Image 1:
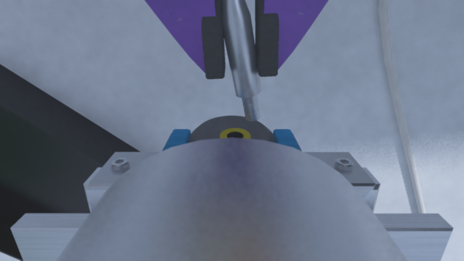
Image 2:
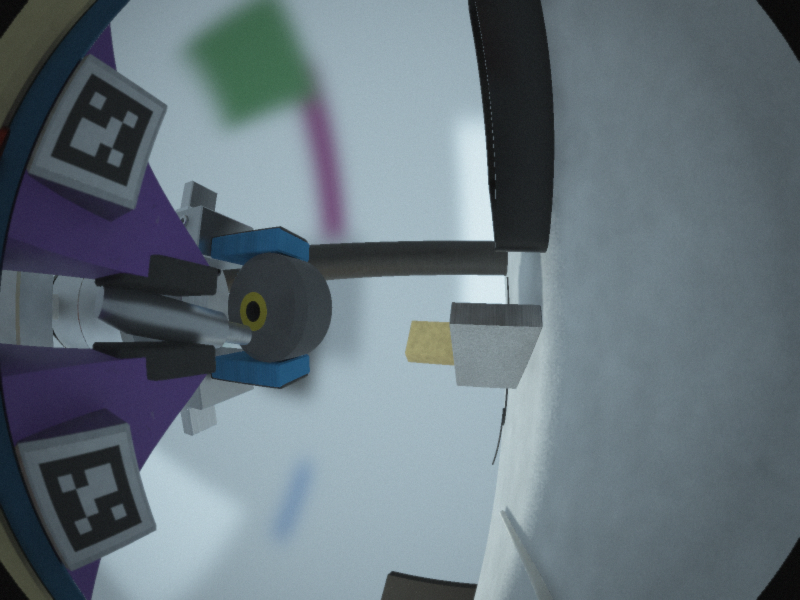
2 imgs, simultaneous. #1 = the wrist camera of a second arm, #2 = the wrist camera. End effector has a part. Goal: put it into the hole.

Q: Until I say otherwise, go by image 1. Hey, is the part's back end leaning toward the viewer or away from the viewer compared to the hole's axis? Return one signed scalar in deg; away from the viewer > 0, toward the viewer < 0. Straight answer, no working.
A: -1
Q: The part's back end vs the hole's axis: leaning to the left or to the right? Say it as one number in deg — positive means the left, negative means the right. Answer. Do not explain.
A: 11
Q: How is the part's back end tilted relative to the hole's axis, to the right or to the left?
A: Left
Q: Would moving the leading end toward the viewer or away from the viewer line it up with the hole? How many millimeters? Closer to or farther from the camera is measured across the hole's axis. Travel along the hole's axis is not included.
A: Toward, 3.2 mm
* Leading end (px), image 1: (253, 119)
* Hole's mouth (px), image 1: (235, 136)
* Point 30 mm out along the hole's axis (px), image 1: (235, 54)
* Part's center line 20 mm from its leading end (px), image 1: (244, 67)
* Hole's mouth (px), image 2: (252, 311)
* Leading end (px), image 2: (247, 335)
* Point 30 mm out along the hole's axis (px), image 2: (165, 311)
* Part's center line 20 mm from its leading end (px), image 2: (188, 323)
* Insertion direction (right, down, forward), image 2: [0.30, 0.03, 0.95]
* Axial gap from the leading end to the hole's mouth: 5.5 mm
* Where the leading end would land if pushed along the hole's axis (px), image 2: (260, 334)
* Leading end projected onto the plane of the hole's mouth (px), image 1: (252, 131)
